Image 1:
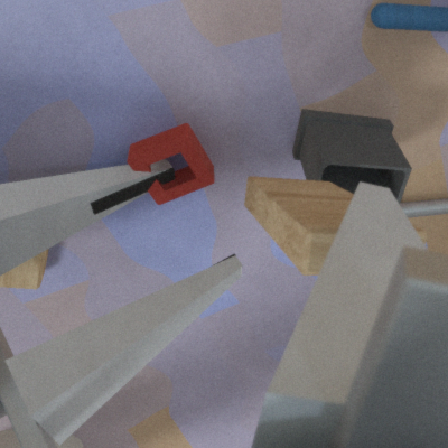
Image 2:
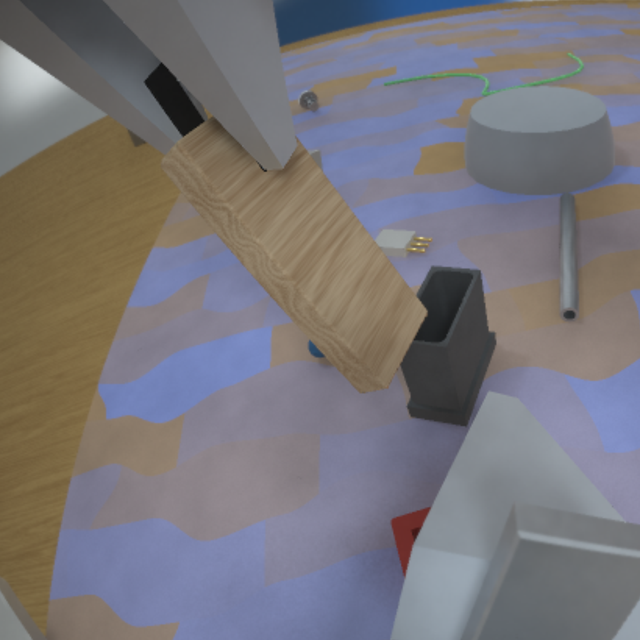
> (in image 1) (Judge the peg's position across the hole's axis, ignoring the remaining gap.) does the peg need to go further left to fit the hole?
no
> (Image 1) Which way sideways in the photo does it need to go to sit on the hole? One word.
right
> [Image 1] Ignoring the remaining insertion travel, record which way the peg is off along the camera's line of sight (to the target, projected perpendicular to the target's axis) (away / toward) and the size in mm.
Toward, 15.9 mm
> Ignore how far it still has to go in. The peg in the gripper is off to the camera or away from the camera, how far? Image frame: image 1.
To the camera, 15.9 mm.
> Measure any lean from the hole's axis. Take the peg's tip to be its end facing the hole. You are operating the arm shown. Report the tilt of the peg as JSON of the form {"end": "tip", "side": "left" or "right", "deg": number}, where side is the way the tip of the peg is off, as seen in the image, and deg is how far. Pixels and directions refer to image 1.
{"end": "tip", "side": "left", "deg": 13}
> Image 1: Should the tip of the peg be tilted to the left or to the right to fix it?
The tip should be tilted to the right.
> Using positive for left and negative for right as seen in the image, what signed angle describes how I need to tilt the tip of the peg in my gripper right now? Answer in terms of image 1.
-13°
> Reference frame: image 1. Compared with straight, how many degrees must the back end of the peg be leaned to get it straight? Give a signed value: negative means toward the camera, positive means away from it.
+22°
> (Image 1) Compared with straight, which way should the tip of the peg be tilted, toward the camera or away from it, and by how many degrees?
Toward the camera, 22°
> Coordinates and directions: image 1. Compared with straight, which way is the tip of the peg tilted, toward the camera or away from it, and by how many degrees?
Away from the camera, 22°
